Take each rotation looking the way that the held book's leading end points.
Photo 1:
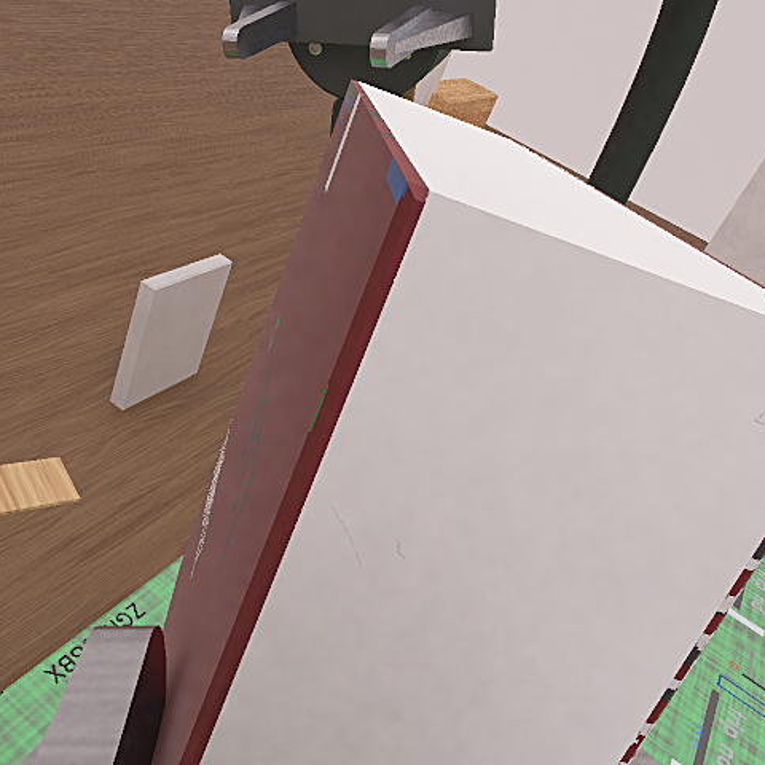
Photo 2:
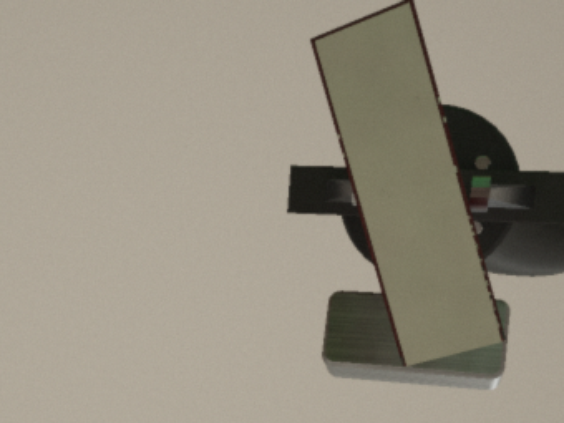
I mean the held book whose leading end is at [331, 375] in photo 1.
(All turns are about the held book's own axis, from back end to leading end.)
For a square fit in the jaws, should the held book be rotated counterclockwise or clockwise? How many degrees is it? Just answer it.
Counterclockwise, 20.7°
